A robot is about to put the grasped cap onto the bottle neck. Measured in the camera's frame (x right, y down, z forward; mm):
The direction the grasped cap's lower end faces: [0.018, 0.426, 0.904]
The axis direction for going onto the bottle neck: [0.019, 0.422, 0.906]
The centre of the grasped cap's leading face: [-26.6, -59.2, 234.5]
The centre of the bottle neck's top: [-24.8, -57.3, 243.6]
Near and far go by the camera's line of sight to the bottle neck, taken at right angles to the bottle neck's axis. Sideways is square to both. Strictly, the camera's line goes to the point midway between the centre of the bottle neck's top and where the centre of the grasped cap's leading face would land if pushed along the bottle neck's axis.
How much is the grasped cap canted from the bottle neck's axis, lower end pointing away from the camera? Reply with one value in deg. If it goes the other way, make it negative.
0

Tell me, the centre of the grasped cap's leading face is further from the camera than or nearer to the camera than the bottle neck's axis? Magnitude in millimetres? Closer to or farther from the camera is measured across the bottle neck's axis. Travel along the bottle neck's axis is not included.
Nearer, 1.8 mm

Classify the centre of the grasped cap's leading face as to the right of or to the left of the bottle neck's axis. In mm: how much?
Left, 1.9 mm
